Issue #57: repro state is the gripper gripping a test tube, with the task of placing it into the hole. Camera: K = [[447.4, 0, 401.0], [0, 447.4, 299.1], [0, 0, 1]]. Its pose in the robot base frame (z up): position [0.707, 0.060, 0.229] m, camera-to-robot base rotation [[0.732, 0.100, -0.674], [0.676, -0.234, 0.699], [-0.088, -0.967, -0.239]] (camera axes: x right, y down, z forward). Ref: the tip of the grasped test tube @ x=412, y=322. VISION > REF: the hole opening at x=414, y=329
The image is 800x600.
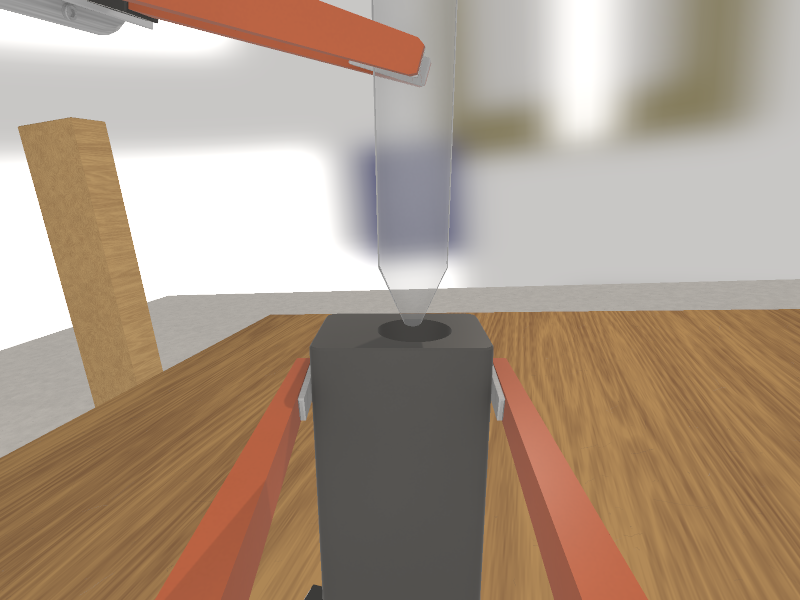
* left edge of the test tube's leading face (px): x=404, y=322
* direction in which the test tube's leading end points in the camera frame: [0.00, 0.93, 0.38]
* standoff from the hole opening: 1.5 mm
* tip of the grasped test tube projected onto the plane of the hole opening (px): x=412, y=327
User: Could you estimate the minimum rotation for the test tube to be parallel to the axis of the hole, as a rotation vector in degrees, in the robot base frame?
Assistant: [-6, -5, 1]
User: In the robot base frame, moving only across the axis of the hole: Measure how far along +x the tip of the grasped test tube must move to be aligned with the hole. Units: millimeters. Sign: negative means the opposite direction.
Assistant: 2.4
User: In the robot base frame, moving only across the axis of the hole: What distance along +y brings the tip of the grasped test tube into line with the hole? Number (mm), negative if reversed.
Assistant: -1.7
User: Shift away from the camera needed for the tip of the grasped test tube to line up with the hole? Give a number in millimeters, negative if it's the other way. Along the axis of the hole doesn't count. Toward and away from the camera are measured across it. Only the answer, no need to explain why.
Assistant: -2.9
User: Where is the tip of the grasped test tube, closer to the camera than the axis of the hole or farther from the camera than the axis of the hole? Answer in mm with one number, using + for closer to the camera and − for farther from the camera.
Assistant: -2.9
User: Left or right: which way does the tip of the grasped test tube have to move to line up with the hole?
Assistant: right
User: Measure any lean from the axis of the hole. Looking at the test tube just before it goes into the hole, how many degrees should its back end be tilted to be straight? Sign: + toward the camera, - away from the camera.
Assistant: -8°
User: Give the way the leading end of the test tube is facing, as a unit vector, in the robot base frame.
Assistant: [-0.16, 0.05, -0.99]
